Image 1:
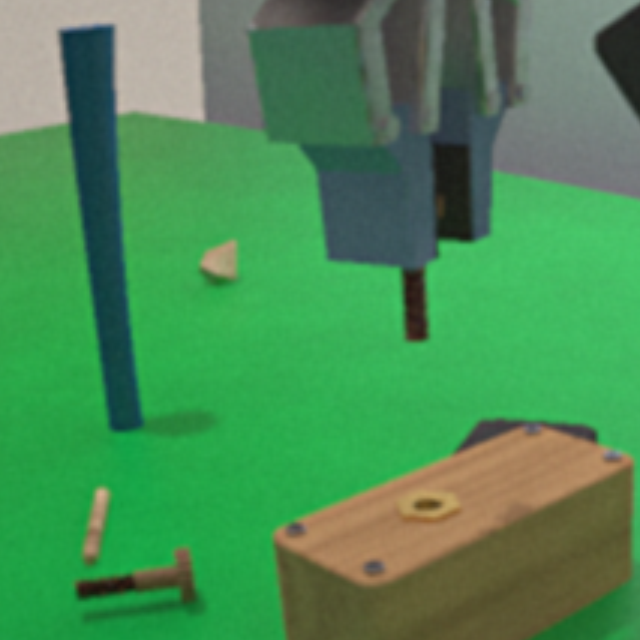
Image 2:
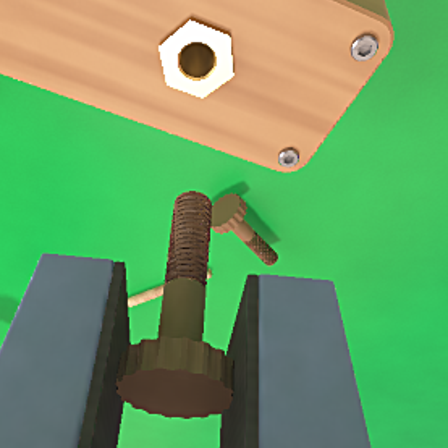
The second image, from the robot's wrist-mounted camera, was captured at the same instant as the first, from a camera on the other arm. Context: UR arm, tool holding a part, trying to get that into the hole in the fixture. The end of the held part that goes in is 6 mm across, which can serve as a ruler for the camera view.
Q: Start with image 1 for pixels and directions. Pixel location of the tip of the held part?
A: [417, 339]

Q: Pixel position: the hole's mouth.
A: [427, 503]

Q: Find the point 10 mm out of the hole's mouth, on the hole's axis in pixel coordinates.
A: [425, 464]

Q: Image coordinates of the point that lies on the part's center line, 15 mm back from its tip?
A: [413, 274]

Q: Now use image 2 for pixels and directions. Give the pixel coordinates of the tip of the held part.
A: [193, 204]

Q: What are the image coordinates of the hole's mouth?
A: [196, 61]

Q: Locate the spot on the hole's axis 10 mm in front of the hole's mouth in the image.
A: [193, 90]

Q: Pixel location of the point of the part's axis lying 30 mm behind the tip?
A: [175, 381]

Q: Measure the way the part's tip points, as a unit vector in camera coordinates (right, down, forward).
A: [0.10, -0.83, 0.55]

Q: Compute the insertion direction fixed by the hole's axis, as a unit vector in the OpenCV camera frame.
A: [0.10, -0.82, 0.56]

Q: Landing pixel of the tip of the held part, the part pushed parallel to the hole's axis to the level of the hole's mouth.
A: [207, 58]

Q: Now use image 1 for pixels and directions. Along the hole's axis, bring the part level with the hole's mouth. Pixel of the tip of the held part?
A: [426, 507]

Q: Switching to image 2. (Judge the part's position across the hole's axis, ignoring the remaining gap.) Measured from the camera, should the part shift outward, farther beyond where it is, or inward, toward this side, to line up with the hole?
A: Outward
